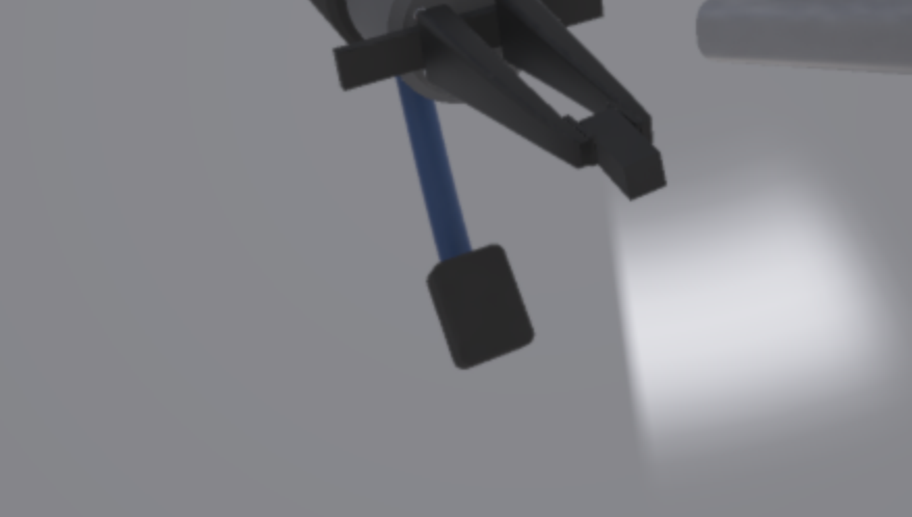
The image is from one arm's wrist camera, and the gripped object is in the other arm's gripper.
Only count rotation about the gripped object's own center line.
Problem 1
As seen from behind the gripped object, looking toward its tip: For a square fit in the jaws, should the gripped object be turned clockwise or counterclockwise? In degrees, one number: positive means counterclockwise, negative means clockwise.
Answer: +7

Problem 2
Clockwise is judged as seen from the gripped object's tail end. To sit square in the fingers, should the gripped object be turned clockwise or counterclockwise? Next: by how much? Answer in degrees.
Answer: Counterclockwise, 7°
